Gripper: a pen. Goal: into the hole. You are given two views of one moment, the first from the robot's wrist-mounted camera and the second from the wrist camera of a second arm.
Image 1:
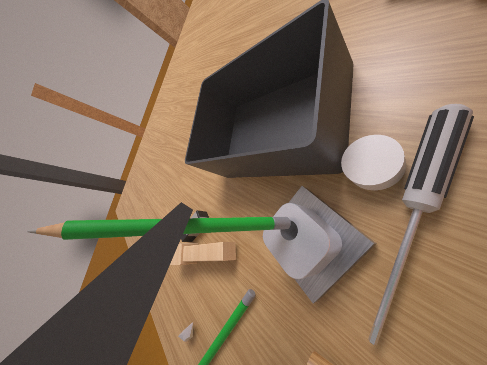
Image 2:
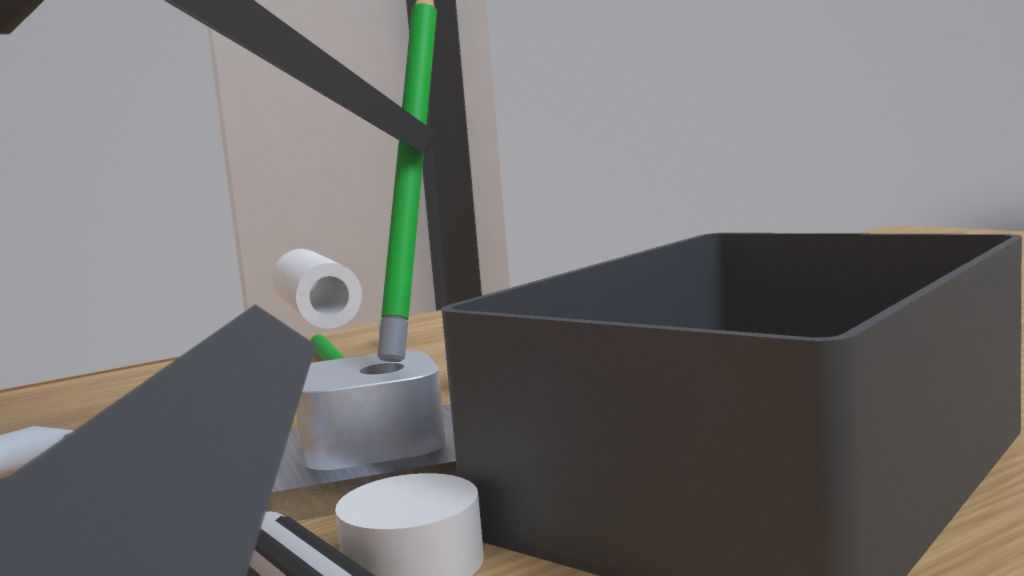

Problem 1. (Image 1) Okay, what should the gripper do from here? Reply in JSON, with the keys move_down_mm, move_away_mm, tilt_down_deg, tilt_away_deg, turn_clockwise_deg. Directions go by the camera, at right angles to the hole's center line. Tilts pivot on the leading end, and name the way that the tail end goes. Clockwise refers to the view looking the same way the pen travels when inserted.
{"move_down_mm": 4.9, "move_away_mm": 0.7, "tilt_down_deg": -8, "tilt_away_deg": -24, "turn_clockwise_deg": 0}
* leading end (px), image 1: (287, 222)
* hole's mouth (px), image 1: (288, 230)
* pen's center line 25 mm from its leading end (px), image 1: (255, 223)
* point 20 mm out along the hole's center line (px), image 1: (272, 228)
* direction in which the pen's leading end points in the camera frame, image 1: [0.92, 0.05, 0.38]
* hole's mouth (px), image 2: (382, 368)
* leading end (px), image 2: (390, 360)
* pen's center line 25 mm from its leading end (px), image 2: (398, 280)
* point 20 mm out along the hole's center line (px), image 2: (375, 304)
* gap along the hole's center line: 0.32 cm
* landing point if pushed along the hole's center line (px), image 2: (391, 370)
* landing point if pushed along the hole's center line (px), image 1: (290, 223)
